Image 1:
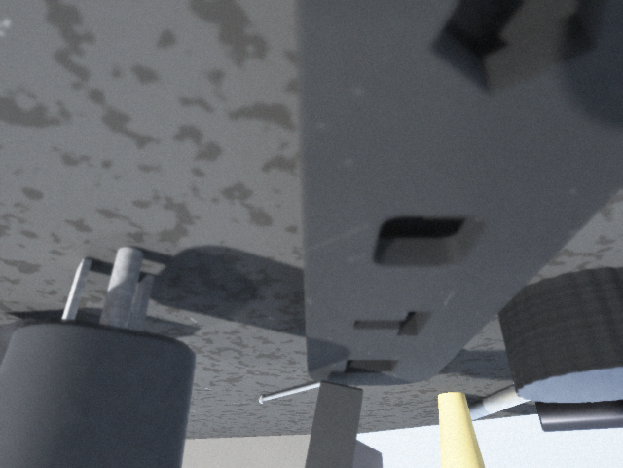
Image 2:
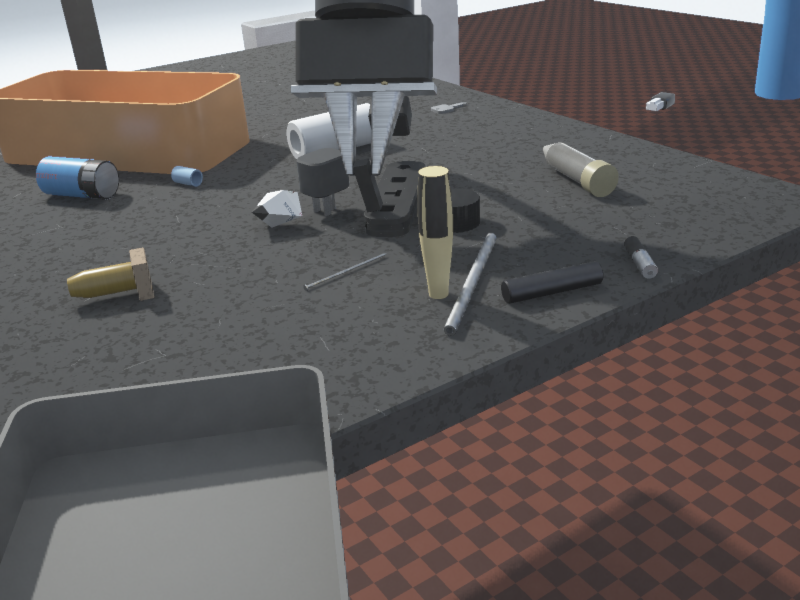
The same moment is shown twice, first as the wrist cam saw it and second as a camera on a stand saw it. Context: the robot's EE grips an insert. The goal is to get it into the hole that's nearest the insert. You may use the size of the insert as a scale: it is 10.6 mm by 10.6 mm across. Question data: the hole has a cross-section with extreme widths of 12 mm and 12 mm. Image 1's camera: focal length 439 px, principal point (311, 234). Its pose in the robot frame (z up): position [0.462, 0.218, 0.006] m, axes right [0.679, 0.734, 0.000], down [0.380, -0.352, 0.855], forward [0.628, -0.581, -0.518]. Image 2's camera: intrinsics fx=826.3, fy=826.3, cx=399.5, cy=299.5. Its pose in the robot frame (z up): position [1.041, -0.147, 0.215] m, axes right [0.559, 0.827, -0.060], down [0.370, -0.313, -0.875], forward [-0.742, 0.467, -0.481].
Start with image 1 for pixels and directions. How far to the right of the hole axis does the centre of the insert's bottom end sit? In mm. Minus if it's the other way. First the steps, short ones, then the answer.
Tip at (341, 387), hole at (370, 366)
Gap along the axis ≈ 3.1 mm
Pushed straight in, it lands at (340, 374)
Its miss has a component of 30.5 px to the left
Scale that way ≈ 4.04 px/mm
Offset = 30.5 / 4.04 = 7.5 mm
Final answer: -7.5

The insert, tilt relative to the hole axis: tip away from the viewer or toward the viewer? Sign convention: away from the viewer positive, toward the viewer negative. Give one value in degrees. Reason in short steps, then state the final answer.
If it were straight, the insert would be seen about 78° from end-on
It's seen about 83° from end-on
Its tail end leans 83 - 78 = 5° away from the viewer, so its tip points toward the viewer
Final answer: -5

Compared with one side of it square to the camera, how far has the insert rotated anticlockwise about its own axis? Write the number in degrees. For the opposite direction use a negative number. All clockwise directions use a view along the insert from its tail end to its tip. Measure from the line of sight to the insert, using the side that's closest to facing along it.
-2

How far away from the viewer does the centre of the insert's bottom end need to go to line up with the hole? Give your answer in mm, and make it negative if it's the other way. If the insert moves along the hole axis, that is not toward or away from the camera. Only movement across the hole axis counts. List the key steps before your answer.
Image 1: tip at (341, 387), hole at (370, 366)
Image 2: tip at (375, 208), hole at (386, 207)
Let g be the gap along the axis, d the offset away from image 1's camera, and s the offset to the right in image 1
s ≈ -7.6 mm
In image 1 it looks 4.7 mm out along the axis: 0.97 g + 0.25 d + 0.01 s = 4.7
In image 2 it looks 0.5 mm out along the axis: 0.93 g - 0.38 d - 0.04 s = 0.5
Solving: g = 3.1 mm, d = 7.1 mm
Final answer: -7.1

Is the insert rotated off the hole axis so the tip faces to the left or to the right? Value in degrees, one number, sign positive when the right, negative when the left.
12

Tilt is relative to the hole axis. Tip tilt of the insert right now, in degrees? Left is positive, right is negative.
-12°

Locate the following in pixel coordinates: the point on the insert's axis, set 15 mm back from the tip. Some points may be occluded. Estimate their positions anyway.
(330, 452)

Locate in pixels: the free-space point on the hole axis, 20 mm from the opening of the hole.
(377, 460)

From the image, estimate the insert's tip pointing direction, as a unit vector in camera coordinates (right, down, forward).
[0.20, -0.88, 0.43]

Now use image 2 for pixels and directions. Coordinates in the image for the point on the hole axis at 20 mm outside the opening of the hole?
(384, 182)

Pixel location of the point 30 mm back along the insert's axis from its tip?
(363, 171)

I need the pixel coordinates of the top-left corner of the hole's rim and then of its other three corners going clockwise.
(379, 204), (395, 204), (393, 211), (377, 211)

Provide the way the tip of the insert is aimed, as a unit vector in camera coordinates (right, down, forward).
[0.27, 0.82, 0.51]

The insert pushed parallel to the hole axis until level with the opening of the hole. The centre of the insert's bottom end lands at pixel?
(375, 211)

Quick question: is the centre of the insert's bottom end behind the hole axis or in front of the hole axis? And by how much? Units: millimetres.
In front, 6.2 mm

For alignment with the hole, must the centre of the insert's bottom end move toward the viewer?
No
